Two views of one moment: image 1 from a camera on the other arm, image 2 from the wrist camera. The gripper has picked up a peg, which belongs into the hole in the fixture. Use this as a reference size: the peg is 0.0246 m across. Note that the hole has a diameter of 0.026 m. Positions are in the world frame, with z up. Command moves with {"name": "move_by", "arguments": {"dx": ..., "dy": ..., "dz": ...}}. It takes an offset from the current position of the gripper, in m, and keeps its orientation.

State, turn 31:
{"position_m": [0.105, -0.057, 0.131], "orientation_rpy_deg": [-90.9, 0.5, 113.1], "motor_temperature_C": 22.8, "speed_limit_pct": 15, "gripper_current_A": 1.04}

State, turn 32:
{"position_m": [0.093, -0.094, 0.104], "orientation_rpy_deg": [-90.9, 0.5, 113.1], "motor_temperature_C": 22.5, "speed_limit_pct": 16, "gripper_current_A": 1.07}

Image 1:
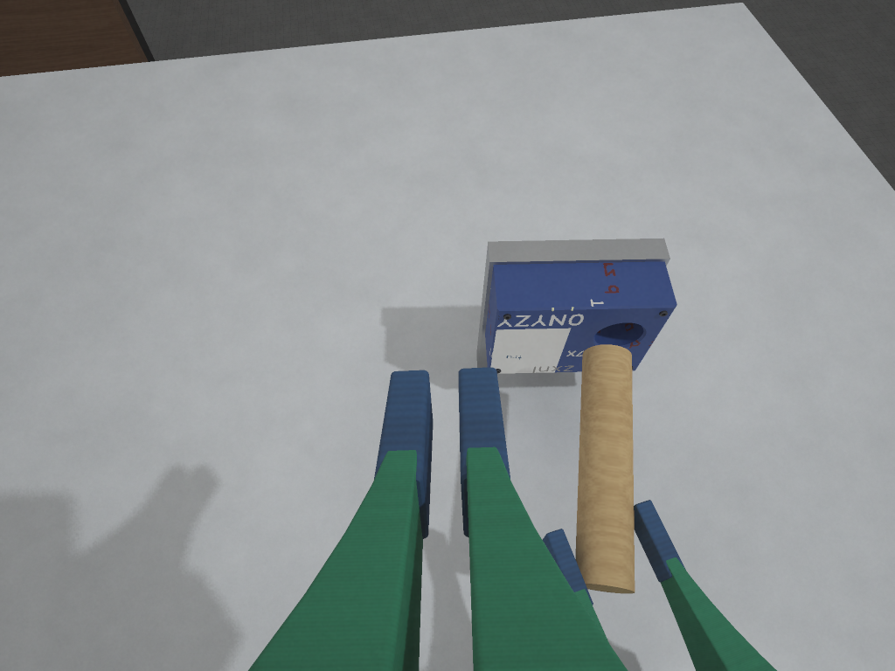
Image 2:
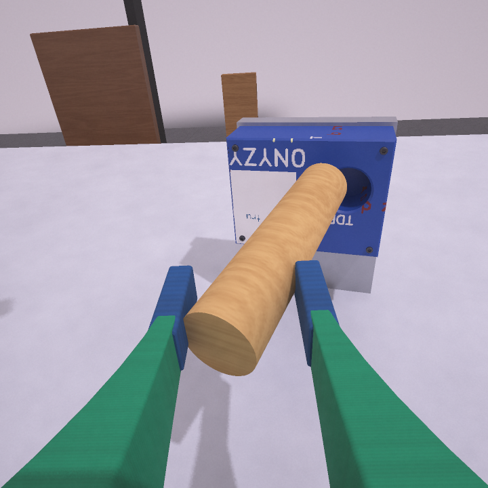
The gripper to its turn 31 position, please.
{"name": "move_by", "arguments": {"dx": 0.012, "dy": 0.037, "dz": 0.027}}

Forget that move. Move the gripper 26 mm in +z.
{"name": "move_by", "arguments": {"dx": 0.000, "dy": 0.000, "dz": 0.026}}
